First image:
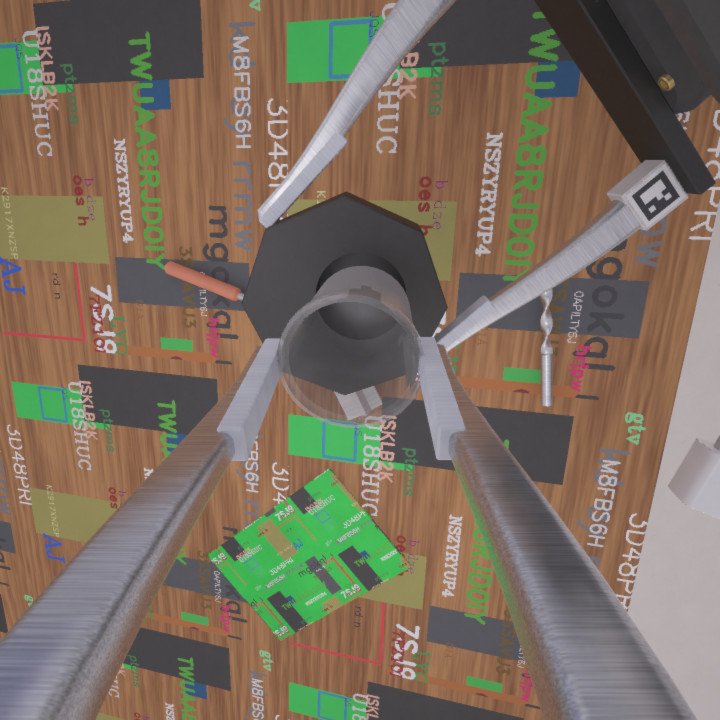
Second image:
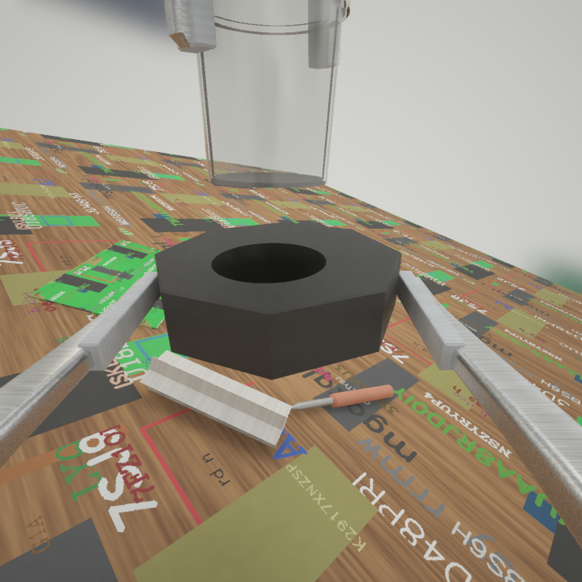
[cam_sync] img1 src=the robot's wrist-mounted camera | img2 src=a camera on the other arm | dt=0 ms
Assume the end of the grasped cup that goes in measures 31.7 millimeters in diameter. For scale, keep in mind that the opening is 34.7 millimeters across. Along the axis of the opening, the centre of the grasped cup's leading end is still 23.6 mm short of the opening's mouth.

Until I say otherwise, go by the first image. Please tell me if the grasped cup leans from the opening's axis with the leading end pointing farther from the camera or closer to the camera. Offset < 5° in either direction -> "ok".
ok

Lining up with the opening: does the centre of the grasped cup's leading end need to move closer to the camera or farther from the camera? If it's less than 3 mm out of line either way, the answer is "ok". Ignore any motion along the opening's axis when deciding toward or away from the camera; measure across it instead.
ok
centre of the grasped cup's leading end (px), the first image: (361,313)
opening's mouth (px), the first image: (360,298)
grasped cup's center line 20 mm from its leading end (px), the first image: (356,336)
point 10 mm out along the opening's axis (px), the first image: (360,306)
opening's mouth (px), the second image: (269,260)
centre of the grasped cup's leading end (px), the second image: (268,180)
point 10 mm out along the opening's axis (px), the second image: (268,228)
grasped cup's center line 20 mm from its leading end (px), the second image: (268,96)
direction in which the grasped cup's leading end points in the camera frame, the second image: [-0.02, 0.92, 0.39]
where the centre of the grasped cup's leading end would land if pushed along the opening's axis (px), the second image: (271,262)
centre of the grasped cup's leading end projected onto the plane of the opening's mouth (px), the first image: (363,292)
